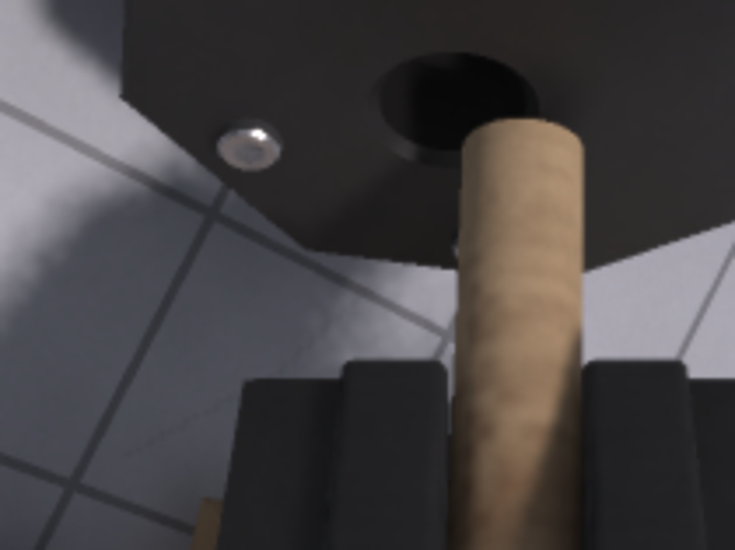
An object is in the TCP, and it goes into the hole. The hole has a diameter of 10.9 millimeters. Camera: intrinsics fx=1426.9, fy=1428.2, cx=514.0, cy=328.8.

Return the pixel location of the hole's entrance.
[453, 112]
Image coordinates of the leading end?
[522, 151]
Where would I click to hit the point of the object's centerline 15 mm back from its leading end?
[518, 336]
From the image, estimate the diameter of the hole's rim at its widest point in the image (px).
148
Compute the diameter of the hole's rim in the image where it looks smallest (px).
99
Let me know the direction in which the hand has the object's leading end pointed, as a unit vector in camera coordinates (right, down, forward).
[0.02, -0.91, 0.40]
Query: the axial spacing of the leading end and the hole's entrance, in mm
2.0
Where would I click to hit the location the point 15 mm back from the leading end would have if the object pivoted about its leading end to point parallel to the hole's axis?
[528, 321]
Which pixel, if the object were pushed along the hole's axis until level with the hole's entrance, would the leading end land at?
[522, 130]
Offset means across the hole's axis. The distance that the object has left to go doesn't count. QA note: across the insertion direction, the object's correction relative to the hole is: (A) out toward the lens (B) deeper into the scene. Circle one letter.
A
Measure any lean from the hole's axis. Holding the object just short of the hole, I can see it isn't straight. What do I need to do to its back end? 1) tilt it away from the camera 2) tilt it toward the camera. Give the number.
2
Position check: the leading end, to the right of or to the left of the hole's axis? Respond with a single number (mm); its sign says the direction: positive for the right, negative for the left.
5.1
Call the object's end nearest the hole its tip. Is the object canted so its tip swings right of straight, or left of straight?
Right
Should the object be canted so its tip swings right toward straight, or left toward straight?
Left
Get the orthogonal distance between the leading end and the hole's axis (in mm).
5.5
